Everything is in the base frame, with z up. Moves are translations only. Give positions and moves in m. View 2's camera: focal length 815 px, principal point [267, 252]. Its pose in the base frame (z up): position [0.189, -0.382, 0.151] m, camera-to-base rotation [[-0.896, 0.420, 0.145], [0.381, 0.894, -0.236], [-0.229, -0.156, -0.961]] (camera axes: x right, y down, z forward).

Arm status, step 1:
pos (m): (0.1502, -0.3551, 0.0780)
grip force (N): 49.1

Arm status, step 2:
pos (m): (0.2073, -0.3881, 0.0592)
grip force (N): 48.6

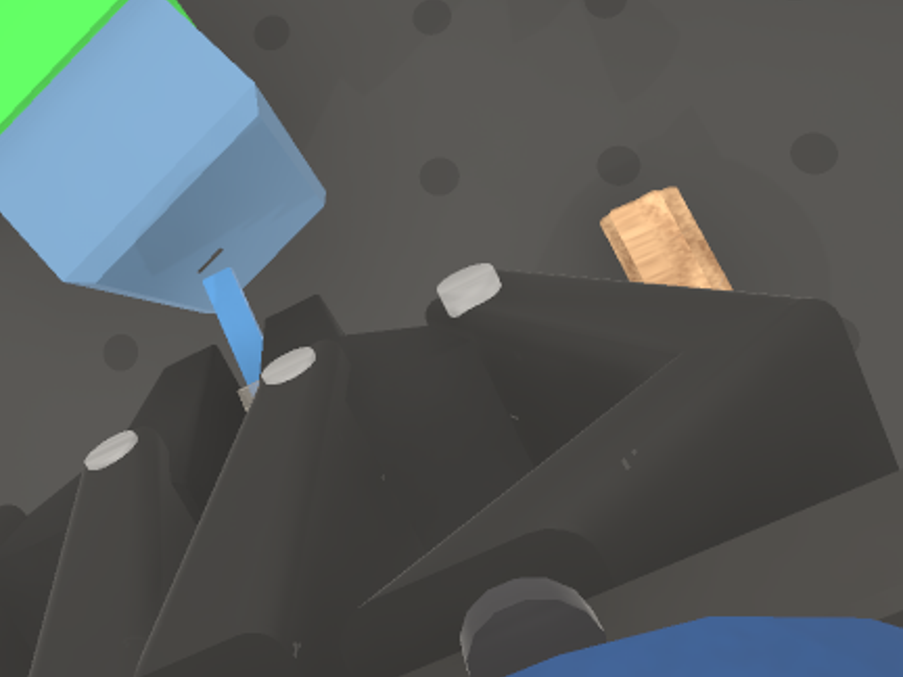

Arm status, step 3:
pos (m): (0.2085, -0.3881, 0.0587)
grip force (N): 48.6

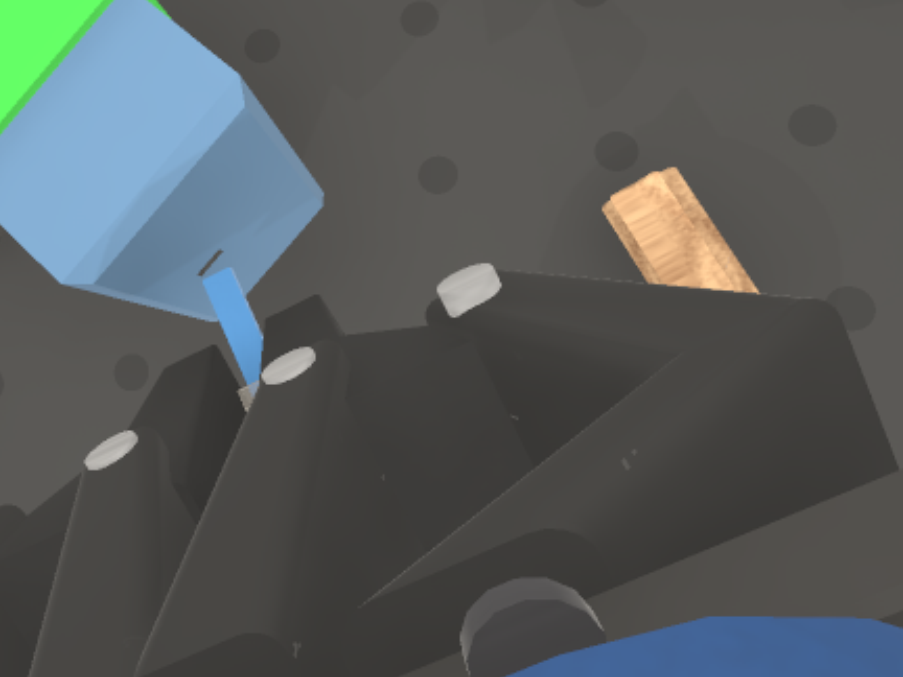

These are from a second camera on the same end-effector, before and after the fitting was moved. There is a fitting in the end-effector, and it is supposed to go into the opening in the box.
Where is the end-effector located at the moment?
(0.2085, -0.3881, 0.0587)
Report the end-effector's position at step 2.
(0.2073, -0.3881, 0.0592)
